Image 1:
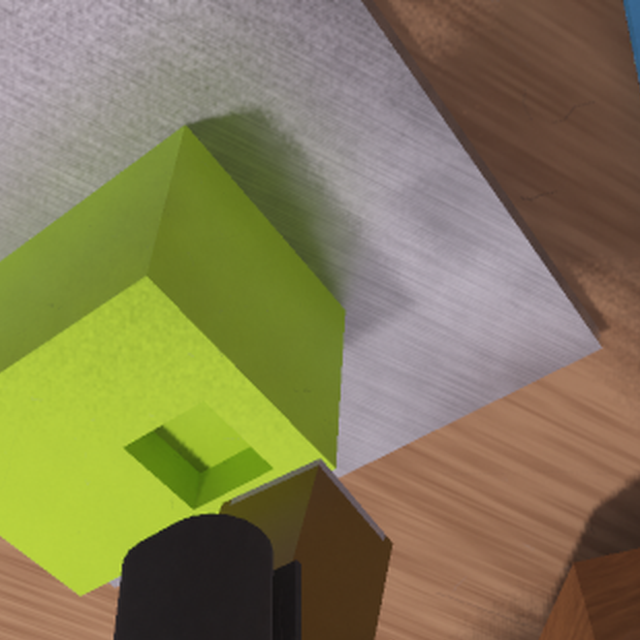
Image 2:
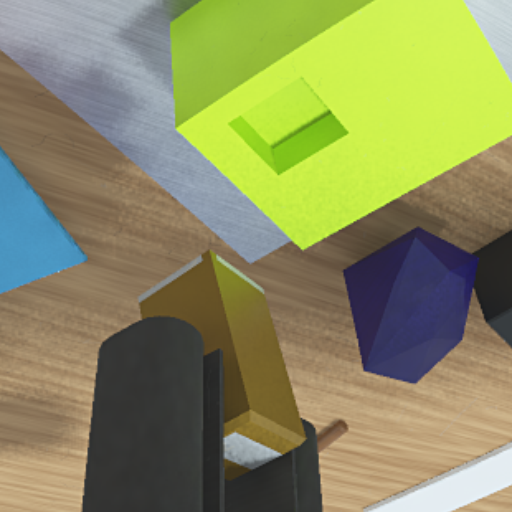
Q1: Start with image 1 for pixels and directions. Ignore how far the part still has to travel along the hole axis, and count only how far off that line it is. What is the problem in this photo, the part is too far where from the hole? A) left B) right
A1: B
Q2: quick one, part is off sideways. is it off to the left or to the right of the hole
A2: to the right
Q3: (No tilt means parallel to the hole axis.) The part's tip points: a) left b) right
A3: b
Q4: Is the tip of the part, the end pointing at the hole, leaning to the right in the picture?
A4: Yes
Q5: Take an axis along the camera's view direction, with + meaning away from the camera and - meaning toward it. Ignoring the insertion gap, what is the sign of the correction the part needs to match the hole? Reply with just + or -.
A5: +
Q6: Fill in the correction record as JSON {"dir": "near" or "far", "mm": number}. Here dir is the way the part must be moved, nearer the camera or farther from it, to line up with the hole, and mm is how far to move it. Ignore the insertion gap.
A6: {"dir": "far", "mm": 16.1}
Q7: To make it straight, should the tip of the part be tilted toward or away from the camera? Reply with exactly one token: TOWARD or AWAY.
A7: TOWARD
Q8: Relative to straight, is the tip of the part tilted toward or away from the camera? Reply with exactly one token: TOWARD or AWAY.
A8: AWAY
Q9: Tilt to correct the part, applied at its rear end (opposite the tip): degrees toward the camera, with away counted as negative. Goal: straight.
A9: -3°
